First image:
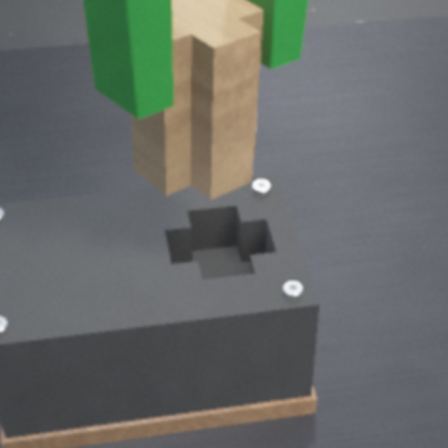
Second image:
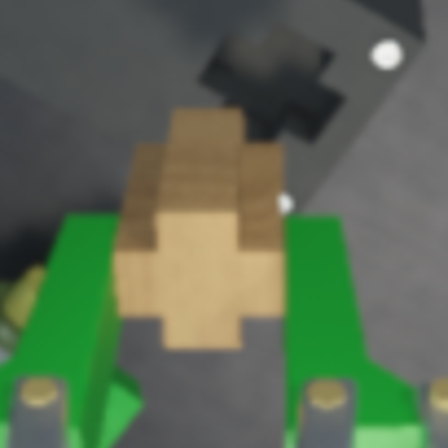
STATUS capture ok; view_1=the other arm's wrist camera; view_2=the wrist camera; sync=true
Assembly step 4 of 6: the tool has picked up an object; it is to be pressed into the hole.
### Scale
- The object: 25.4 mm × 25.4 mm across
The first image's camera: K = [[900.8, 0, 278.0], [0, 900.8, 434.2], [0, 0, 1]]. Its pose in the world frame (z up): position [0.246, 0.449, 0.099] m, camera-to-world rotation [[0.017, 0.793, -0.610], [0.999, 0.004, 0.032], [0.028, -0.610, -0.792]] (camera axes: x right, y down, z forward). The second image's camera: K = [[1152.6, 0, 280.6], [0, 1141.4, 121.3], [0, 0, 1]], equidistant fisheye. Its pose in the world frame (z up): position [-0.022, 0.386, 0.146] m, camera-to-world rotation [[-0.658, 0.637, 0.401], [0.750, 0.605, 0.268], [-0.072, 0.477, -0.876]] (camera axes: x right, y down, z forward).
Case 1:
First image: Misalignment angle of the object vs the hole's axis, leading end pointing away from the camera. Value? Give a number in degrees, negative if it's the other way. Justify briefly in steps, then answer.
Leading end at [194, 164]
30 mm back along its center line: [195, 33]
If it were straight, that would be at [188, 37]
The difference has a component of 4.5 px away from the camera
At about 2.6 px/mm, that's 4.5 / 2.6 = 1.7 mm
Its back end leans asin(1.7 / 30) = 3° that way, so its leading end points toward the camera
Final answer: -3

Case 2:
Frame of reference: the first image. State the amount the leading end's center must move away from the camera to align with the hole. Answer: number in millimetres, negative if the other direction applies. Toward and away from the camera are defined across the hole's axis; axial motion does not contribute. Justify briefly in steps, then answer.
The first image: leading end at [194, 164], hole at [220, 241]
The second image: leading end at [210, 172], hole at [271, 89]
Let g be the gap along the axis, d the offset away from the first image's camera, and s the offset to the right in the first image
s ≈ -5.3 mm
In the first image it looks 17.1 mm out along the axis: 0.76 g + 0.65 d + 0.01 s = 17.1
In the second image it looks 16.3 mm out along the axis: 0.46 g - 0.78 d + 0.43 s = 16.3
Solving: g = 28.5 mm, d = -7.0 mm
Final answer: 7.0

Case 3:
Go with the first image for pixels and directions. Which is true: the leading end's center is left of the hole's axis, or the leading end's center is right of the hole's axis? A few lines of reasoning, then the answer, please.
Leading end at [194, 164], hole at [220, 241]
Gap along the axis ≈ 28.5 mm
Pushed straight in, it lands at [200, 260]
Its miss has a component of 20.8 px left
Scale that way ≈ 3.94 px/mm
Offset = 20.8 / 3.94 = 5.3 mm
Final answer: Left

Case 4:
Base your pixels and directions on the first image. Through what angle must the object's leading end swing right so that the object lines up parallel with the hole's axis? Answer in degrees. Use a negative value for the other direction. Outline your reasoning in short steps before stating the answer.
Leading end at [194, 164]
30 mm back along its center line: [195, 33]
If it were straight, that would be at [188, 37]
The difference has a component of 7.7 px right
At about 4.99 px/mm, that's 7.7 / 4.99 = 1.5 mm
Its back end leans asin(1.5 / 30) = 3° that way, so its leading end points left
Final answer: 3

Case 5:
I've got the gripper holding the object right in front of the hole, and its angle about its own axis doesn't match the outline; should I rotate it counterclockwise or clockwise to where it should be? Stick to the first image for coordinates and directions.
Rotate it 31° clockwise.
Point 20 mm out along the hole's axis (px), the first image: [218, 175]
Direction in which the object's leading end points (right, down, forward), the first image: [-0.07, 0.66, 0.75]
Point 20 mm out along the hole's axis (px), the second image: [262, 139]
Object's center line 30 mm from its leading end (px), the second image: [201, 270]
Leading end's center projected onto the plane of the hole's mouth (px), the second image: [228, 98]

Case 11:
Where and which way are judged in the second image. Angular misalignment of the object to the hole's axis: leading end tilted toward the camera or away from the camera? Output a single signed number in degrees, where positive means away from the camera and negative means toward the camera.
2
